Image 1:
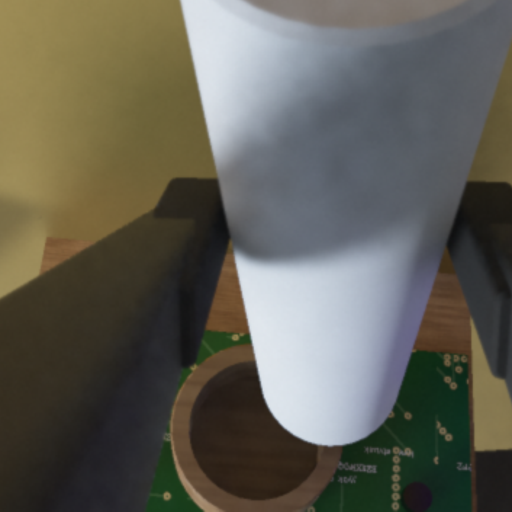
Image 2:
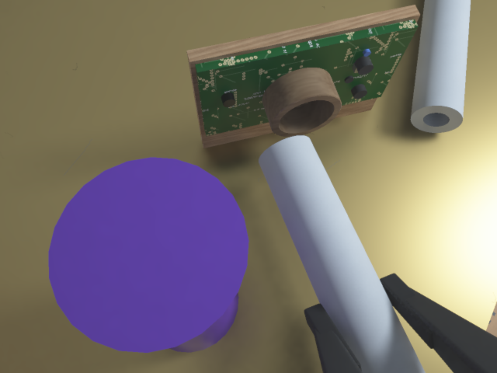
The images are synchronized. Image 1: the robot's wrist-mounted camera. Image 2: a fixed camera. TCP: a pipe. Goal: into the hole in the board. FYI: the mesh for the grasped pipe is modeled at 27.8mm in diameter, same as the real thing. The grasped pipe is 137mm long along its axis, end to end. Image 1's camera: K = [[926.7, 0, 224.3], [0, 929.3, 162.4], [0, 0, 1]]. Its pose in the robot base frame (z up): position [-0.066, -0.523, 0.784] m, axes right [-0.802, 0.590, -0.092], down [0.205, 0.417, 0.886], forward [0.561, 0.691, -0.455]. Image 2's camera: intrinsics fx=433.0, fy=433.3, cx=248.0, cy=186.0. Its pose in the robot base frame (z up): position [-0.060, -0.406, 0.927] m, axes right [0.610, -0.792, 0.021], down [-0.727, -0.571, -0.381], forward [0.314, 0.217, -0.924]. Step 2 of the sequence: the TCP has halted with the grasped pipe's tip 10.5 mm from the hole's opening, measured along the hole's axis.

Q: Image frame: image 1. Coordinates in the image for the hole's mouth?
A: (257,428)
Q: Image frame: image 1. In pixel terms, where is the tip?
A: (329,374)
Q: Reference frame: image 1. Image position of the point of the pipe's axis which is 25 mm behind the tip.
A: (331,338)
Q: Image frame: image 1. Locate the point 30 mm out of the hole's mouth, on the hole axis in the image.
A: (264,394)
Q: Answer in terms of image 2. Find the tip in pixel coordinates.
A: (284,151)
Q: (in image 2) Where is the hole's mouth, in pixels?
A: (306,117)
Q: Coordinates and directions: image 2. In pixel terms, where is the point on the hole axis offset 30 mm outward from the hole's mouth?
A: (326,171)
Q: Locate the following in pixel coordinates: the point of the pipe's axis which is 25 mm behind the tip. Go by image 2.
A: (304,195)
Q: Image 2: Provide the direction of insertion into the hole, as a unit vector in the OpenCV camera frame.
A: [-0.26, -0.89, 0.36]
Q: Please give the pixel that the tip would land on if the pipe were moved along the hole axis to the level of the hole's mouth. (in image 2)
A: (278,133)
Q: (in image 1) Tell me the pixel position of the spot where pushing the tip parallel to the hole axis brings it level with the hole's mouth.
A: (323,387)
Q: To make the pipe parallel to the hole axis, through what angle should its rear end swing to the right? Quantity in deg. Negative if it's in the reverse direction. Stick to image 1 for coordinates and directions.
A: 5.8
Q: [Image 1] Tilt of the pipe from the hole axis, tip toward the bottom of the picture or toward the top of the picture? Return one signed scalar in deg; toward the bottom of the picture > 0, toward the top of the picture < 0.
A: 0.4
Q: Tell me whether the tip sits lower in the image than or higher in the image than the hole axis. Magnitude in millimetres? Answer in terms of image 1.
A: 8.5 mm higher
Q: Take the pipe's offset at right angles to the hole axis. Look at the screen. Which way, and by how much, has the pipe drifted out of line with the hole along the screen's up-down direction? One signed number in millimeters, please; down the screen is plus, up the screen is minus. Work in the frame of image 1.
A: -8.5 mm
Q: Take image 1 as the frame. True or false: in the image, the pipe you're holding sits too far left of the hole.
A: False
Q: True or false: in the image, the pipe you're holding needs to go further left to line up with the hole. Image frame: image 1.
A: True
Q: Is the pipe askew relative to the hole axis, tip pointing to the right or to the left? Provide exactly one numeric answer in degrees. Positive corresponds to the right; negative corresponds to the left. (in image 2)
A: -5.7
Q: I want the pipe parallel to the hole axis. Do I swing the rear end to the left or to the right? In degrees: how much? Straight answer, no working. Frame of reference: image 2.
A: 5.7 degrees left
